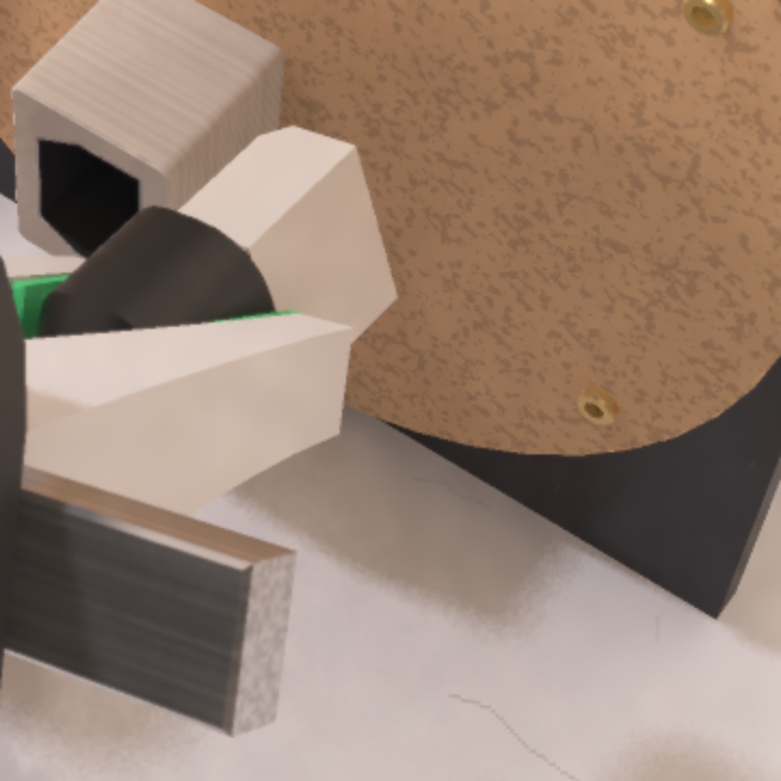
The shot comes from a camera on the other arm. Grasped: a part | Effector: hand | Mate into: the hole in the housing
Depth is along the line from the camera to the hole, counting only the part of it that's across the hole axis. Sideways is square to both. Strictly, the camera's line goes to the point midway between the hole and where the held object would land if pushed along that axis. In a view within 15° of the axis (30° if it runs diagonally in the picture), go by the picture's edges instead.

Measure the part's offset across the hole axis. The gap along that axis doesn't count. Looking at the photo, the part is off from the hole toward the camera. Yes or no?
Yes

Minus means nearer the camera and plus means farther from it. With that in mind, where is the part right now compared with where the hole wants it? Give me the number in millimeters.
-37.7 mm

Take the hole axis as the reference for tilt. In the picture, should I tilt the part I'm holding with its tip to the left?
Yes

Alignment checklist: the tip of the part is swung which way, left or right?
right

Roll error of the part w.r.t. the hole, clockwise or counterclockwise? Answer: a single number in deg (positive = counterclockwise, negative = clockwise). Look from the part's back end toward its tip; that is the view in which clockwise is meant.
22

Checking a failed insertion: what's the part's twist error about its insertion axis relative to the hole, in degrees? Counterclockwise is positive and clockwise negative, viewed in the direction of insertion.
22°
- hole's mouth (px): (88, 206)
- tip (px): (326, 204)
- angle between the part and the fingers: 36°
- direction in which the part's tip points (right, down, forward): [0.65, -0.63, 0.43]
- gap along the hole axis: 0.0020 m
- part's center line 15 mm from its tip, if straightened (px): (243, 298)
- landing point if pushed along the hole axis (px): (337, 191)
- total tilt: 4°
